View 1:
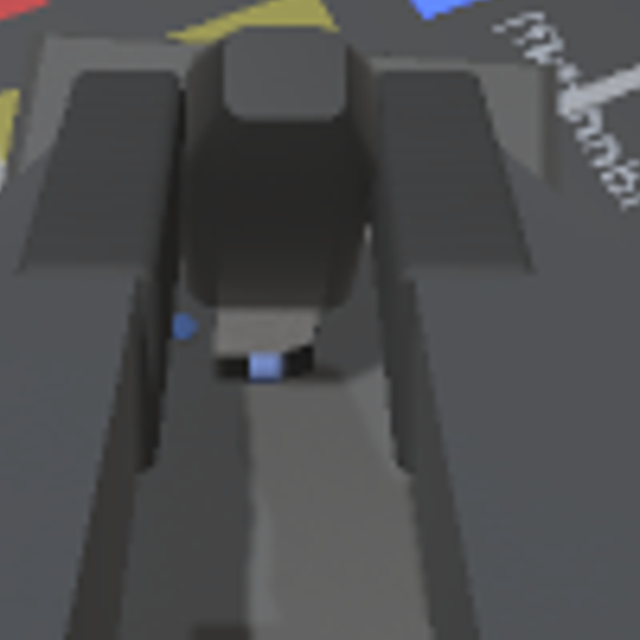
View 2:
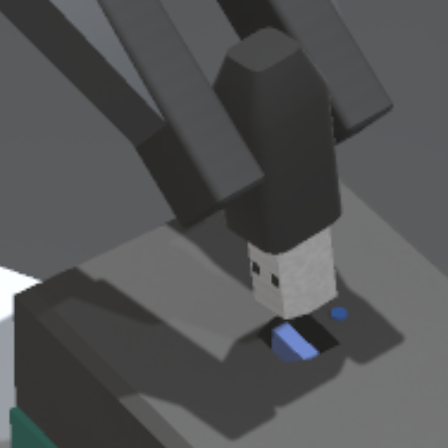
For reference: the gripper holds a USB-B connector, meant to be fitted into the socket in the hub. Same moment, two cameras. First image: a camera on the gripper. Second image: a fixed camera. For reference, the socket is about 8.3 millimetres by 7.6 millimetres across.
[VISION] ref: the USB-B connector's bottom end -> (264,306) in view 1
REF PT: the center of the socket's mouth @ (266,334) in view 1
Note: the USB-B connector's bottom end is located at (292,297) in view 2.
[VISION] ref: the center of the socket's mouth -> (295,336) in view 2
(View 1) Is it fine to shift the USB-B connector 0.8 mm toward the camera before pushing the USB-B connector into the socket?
No. That move goes the wrong way. Swing the USB-B connector's top 2.2° left and 7.3° away from the camera, pivoting on its leading end. Turn it 4.4° clockwise, as seen from its top. Shift the USB-B connector 0.8 mm away from the camera. Then guide it straight in.
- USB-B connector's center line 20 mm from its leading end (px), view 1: (274,194)
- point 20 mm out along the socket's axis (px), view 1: (264,197)
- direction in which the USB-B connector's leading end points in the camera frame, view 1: [-0.04, 0.57, 0.82]
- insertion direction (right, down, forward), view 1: [0.00, 0.67, 0.74]
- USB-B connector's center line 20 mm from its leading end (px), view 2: (277,167)
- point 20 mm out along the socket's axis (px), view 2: (299,215)
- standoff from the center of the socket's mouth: 6.0 mm
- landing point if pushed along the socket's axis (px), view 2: (291,332)
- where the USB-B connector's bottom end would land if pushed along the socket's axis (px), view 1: (265,344)
